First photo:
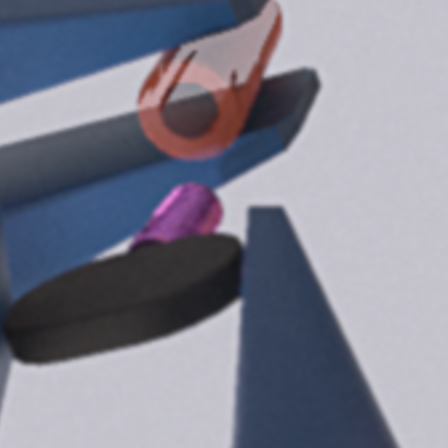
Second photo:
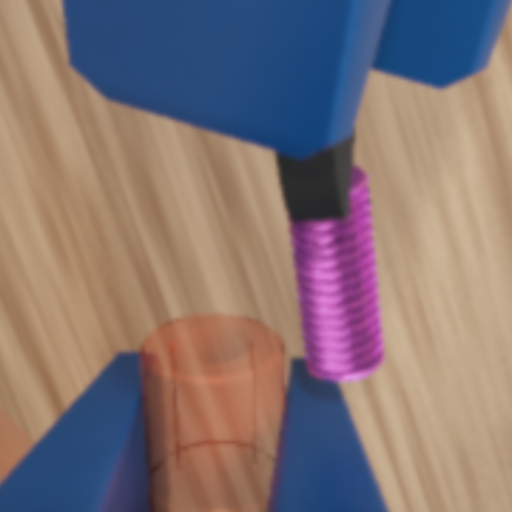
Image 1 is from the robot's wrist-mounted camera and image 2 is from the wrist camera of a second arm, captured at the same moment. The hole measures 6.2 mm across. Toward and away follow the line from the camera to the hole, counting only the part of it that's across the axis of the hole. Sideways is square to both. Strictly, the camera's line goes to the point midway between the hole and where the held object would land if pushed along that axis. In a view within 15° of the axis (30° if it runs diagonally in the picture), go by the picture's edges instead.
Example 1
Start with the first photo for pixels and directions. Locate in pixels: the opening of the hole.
(189, 111)
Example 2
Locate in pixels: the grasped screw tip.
(197, 208)
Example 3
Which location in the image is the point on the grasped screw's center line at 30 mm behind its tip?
(98, 330)
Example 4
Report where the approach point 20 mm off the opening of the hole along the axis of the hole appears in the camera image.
(145, 191)
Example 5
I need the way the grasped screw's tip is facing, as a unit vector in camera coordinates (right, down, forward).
[0.24, -0.39, 0.89]
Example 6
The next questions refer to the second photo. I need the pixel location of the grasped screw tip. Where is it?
(345, 361)
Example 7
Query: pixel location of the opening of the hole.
(212, 343)
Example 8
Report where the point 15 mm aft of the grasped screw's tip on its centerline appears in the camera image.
(325, 178)
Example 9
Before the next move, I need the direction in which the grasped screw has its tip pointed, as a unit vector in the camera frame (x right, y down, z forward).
[0.07, 0.83, 0.56]
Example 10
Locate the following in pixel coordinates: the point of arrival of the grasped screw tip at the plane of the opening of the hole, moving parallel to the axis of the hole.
(345, 367)
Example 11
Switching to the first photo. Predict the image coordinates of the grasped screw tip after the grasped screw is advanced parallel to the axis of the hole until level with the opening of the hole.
(198, 207)
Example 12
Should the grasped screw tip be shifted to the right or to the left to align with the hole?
left
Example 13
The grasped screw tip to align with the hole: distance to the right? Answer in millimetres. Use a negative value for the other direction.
-5
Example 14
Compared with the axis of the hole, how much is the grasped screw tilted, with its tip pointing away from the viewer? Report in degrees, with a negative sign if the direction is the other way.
1.3
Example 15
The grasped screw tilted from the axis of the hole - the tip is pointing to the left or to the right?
right
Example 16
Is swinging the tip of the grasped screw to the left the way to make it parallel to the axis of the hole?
yes
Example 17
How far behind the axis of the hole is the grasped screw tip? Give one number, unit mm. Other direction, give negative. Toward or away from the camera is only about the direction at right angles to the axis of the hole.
9
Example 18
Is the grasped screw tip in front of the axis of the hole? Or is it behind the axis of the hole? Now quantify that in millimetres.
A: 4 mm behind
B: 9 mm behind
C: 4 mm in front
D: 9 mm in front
B
